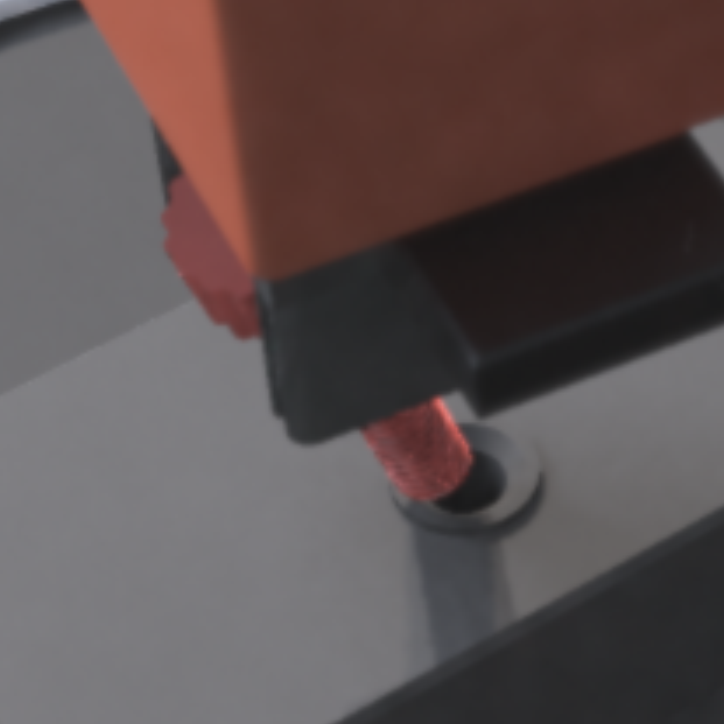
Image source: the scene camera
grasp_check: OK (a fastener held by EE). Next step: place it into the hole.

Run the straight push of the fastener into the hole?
No. Swing the fastener's top 15.4 degrees right and 6.9 degrees away from the camera, pivoting on its tip. Move the fastener 3 mm right and 2 mm away from the camera. Then guide it straight in.
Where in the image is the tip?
(432, 467)
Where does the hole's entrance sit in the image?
(463, 469)
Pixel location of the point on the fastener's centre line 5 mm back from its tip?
(415, 440)
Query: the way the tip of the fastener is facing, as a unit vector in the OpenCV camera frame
[0.23, 0.49, 0.84]
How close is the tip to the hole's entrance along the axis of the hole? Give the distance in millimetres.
3 mm
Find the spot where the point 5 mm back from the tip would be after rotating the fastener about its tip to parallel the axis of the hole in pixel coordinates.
(428, 432)
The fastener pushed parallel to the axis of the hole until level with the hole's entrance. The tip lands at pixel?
(434, 489)
